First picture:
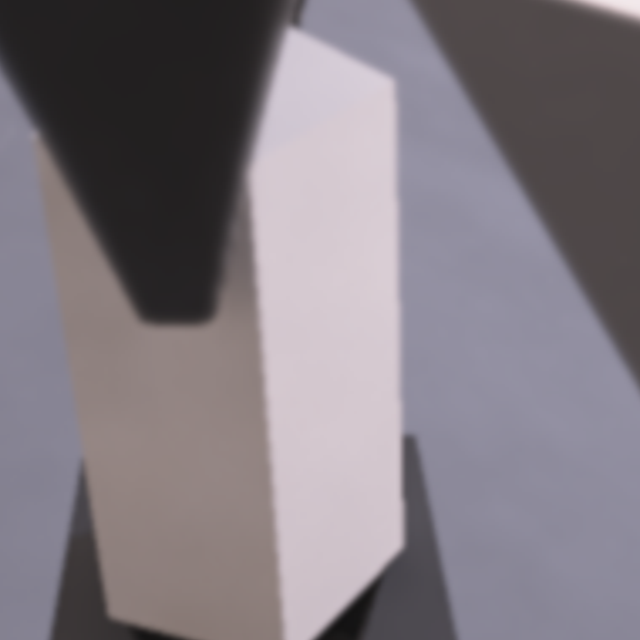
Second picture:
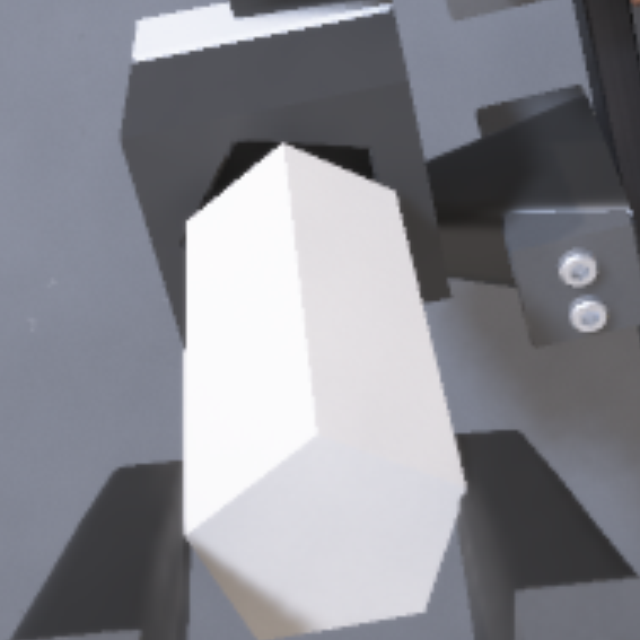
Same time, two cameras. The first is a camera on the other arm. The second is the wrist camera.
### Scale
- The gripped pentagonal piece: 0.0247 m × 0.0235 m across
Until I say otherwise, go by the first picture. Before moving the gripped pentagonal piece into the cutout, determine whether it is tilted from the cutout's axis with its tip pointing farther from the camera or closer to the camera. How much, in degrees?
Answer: farther, 2°
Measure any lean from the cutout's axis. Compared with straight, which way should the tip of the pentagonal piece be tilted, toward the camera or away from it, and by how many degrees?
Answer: Toward the camera, 2°
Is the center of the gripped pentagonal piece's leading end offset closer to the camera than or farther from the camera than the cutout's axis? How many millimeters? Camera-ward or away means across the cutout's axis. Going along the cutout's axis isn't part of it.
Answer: closer, 0.2 mm
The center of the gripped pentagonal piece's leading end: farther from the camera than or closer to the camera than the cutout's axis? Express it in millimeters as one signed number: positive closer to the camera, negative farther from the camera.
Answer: 0.2
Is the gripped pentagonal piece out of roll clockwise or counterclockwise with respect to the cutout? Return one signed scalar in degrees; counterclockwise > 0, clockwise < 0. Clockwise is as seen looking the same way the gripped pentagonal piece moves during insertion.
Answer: -23
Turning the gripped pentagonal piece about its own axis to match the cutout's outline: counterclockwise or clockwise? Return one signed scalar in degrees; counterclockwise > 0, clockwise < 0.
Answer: 23
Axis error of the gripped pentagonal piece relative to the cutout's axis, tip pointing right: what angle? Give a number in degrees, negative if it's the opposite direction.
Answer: 0
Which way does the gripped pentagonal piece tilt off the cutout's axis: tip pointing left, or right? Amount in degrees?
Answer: 0°
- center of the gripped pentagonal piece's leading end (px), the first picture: [248, 547]
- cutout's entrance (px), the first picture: [250, 567]
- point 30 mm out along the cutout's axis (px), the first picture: [223, 260]
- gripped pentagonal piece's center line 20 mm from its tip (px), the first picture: [231, 352]
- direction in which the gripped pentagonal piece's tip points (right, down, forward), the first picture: [0.05, 0.89, 0.46]
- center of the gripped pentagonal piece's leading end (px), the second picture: [294, 234]
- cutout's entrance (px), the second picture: [292, 222]
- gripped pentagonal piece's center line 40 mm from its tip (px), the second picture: [328, 519]
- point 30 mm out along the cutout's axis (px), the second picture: [302, 417]
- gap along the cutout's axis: 2.4 mm
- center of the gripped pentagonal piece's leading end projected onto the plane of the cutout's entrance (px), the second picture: [294, 221]
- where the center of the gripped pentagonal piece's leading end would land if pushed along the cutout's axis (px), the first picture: [250, 569]
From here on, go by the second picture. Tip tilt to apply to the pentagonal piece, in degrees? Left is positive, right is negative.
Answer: -2°
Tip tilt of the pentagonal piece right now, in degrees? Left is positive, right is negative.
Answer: +2°
